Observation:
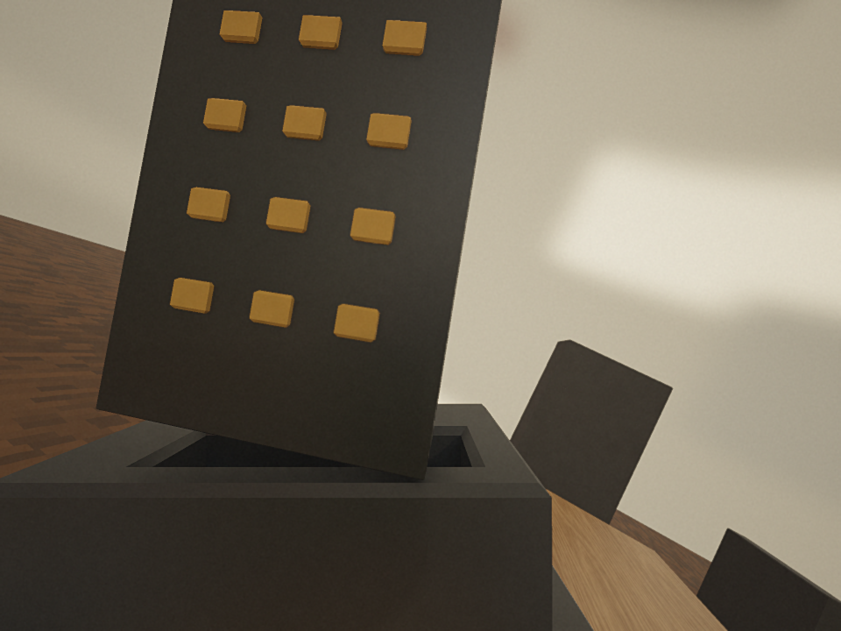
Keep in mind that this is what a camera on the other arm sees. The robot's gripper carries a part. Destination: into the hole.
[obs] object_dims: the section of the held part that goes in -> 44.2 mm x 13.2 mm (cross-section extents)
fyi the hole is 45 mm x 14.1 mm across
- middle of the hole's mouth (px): (322, 443)
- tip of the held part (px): (277, 427)
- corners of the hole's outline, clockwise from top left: (142, 462), (206, 428), (460, 428), (474, 462)
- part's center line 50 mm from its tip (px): (335, 91)
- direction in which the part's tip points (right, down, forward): [-0.16, 0.99, -0.03]
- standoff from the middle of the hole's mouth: 3.8 mm
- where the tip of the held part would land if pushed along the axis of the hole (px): (277, 454)
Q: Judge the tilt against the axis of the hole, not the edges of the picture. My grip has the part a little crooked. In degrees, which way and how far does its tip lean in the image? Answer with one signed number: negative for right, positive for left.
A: 9°
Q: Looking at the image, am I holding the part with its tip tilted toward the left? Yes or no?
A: Yes
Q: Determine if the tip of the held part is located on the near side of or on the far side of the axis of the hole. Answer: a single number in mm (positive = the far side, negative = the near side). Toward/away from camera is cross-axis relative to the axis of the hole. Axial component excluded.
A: -2.3
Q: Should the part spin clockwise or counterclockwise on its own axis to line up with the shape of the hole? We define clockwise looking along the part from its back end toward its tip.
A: counterclockwise
